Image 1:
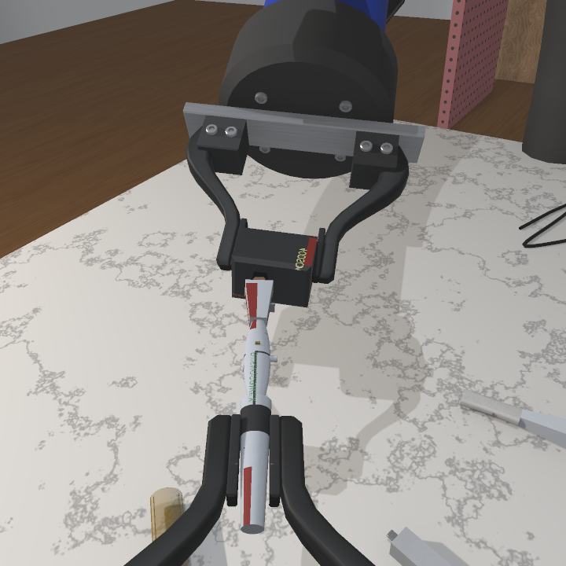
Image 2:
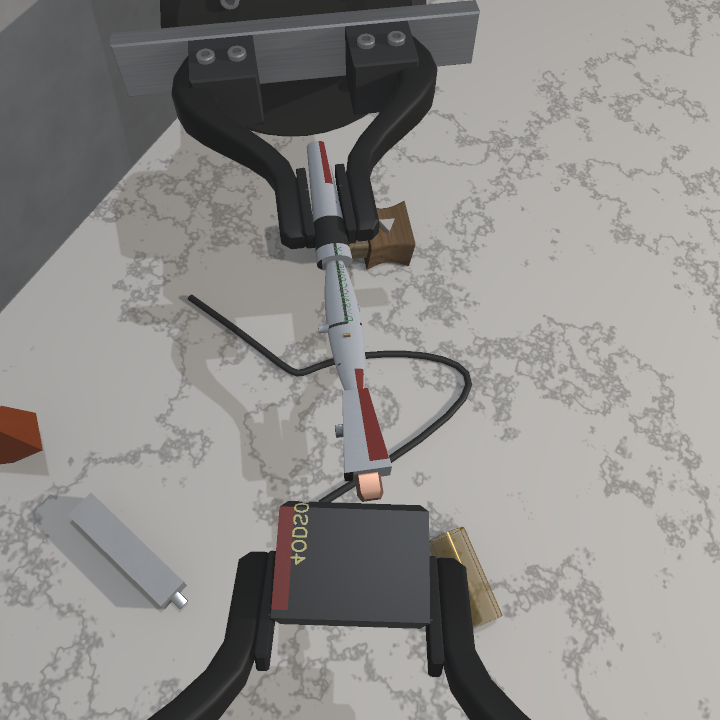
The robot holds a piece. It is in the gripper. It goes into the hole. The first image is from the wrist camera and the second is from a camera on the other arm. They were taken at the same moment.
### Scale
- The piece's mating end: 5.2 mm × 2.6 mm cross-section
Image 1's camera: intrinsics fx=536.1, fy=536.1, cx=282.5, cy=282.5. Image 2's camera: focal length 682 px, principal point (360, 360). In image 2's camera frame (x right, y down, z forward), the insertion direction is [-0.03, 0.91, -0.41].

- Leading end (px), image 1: (259, 279)
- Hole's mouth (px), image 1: (260, 276)
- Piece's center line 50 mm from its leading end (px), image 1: (256, 390)
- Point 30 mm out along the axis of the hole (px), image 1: (241, 333)
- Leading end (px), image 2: (371, 499)
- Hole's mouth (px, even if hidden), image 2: (371, 508)
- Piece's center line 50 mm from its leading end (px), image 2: (337, 278)
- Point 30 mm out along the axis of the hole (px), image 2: (374, 366)
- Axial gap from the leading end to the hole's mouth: 1.8 mm
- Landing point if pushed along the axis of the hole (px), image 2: (371, 508)
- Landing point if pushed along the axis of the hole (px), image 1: (260, 276)
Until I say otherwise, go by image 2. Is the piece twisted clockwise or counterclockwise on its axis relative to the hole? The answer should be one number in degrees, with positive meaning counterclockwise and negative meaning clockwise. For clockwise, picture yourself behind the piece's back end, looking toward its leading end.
0.0
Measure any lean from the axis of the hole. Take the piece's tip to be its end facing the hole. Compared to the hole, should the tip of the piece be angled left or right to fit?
Left.
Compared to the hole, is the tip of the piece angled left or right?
Right.
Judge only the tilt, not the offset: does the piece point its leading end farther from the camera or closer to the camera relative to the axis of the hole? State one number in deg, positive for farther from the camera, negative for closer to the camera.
0.3
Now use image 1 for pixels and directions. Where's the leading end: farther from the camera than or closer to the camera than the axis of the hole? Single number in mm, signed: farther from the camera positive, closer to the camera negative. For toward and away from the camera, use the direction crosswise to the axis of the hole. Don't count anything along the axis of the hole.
0.1
